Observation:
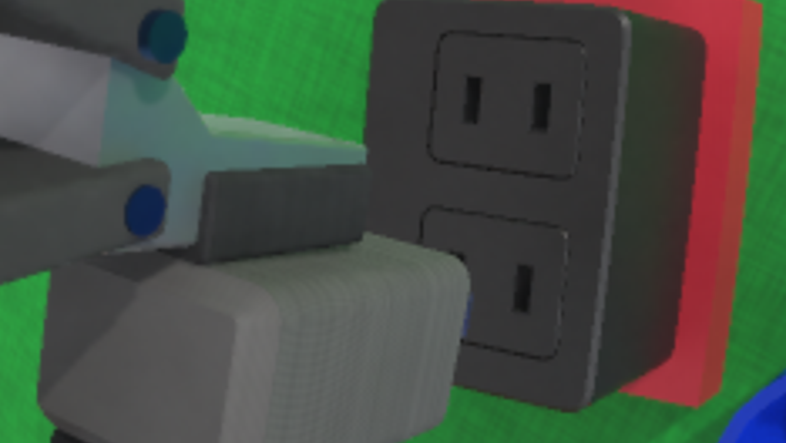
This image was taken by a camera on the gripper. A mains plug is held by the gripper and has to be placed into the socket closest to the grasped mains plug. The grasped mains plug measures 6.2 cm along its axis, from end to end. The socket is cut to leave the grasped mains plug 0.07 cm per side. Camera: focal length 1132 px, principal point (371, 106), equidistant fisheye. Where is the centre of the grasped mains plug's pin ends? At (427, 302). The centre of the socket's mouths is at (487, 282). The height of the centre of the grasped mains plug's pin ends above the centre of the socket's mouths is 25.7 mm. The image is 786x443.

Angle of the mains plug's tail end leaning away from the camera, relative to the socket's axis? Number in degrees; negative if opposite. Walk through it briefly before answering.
If it were straight, the mains plug would be seen about 32° from end-on
It's seen about 29° from end-on
Its tail end leans 32 - 29 = 3° closer to the camera, so its tip points farther from the camera
=> -3
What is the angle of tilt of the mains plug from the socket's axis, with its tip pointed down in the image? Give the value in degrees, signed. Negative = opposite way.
1
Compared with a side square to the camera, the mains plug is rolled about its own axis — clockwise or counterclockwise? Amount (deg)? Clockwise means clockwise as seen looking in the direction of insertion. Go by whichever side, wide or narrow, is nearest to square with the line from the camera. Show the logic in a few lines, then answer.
Across its tip, its midline runs from (424, 323) to (431, 281)
Square to the camera, that would run from (432, 323) to (423, 281)
So it's rolled about 26° clockwise
=> Clockwise, 26°
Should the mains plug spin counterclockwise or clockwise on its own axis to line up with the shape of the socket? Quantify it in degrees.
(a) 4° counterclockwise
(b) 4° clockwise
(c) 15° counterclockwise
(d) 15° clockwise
a
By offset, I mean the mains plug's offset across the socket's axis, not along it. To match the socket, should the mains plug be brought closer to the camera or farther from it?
Farther
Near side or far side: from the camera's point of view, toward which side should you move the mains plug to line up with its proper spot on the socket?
Far side
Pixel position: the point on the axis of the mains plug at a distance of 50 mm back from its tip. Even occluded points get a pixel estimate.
(206, 350)
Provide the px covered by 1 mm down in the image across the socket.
6.0
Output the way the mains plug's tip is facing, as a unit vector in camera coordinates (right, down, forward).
[0.51, 0.04, 0.86]
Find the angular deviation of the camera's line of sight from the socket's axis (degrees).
29°
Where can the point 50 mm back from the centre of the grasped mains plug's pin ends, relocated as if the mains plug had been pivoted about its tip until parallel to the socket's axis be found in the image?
(190, 358)
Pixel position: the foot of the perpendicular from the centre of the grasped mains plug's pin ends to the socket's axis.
(404, 302)
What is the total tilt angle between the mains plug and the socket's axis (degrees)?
3°
